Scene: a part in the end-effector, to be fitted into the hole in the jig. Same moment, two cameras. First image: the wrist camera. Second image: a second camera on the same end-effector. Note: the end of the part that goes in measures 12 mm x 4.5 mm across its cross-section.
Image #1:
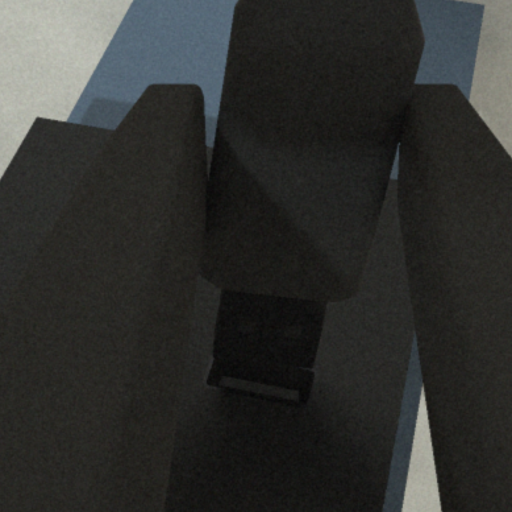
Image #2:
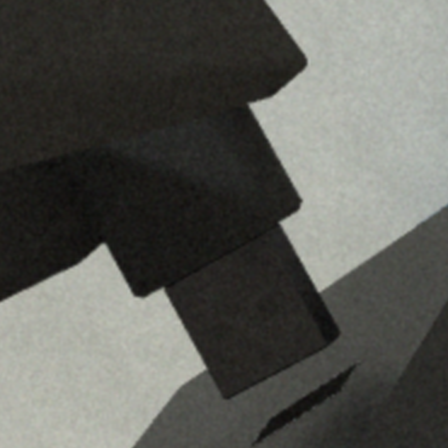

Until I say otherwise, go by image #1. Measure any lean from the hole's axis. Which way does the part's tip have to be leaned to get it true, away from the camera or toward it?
Away
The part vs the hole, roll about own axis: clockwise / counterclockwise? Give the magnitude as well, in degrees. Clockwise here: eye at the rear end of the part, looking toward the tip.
counterclockwise, 12°
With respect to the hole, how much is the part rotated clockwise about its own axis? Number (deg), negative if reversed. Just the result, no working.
-12
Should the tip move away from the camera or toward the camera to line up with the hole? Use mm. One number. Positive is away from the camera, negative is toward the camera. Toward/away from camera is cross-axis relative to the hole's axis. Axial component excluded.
-1
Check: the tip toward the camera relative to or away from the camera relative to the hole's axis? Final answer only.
away
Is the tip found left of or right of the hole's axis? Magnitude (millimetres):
0 mm
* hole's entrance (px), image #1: x=260, y=378
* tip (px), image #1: x=263, y=351
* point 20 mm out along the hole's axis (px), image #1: x=262, y=270
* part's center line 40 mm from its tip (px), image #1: x=322, y=60
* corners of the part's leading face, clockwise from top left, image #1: x=213, y=332, x=312, y=343, x=313, y=370, x=212, y=359
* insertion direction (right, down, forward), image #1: [-0.03, 0.72, 0.69]
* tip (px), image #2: x=283, y=368
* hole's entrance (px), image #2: x=304, y=405
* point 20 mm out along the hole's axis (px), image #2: x=164, y=241
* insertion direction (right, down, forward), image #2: [0.65, 0.76, 0.03]
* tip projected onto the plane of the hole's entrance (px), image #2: x=309, y=398
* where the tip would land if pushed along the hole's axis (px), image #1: x=262, y=369
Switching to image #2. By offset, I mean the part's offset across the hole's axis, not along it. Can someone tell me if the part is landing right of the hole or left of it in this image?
It's landing right of it.
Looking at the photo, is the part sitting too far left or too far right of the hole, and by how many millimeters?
Too far right, 1 mm
